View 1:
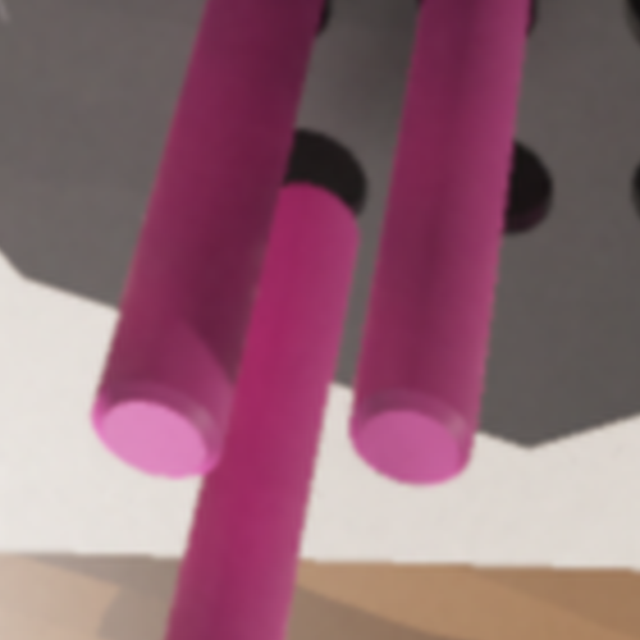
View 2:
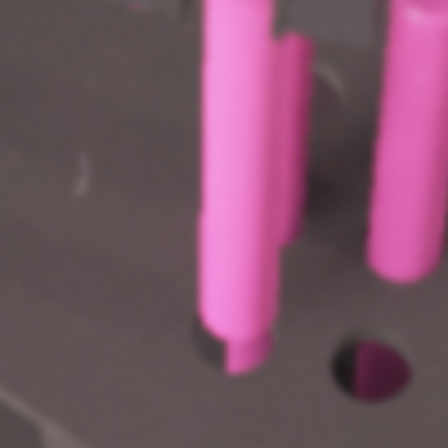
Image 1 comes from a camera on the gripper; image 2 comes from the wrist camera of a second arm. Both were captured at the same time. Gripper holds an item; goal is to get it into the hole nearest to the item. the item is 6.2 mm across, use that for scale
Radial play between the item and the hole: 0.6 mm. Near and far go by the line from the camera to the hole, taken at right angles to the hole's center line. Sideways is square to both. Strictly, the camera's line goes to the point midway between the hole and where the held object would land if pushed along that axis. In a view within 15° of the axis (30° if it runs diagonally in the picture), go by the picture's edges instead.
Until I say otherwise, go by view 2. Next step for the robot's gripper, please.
It's lined up and straight, so guide it straight in.
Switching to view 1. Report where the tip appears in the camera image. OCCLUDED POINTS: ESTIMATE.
(311, 221)
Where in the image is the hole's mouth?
(312, 180)
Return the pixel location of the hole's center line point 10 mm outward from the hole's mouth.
(291, 280)
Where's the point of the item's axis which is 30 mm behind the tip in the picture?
(240, 564)
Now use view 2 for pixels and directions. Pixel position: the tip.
(239, 311)
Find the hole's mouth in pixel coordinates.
(233, 333)
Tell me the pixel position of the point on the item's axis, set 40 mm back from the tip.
(248, 45)
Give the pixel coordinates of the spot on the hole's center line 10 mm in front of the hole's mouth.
(234, 274)
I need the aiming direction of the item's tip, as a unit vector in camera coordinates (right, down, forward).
[0.00, 0.31, 0.95]
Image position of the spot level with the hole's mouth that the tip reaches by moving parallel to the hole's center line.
(238, 335)
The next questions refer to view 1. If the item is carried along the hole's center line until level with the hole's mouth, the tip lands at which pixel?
(320, 181)
